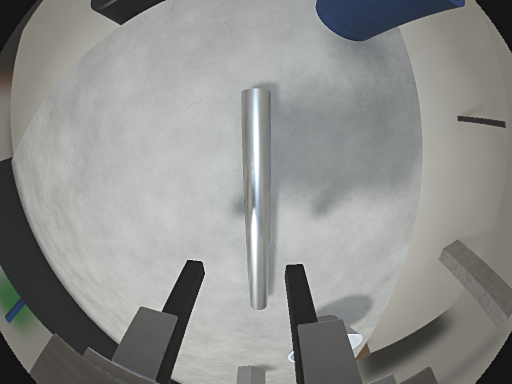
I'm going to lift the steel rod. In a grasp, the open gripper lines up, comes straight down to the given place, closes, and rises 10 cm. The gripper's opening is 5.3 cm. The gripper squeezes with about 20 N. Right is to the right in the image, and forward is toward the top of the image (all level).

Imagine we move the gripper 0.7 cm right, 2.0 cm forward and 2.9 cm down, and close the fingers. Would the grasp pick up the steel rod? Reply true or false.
false

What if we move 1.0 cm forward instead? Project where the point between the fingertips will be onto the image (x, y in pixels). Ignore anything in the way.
(243, 258)

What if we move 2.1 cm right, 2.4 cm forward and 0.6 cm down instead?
(277, 235)

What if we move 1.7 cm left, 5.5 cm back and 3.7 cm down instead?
(232, 282)
